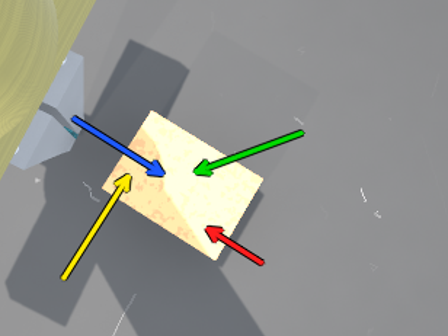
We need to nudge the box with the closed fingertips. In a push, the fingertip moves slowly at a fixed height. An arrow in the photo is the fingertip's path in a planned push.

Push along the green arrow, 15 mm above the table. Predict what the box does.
It slides along with almost no turn.
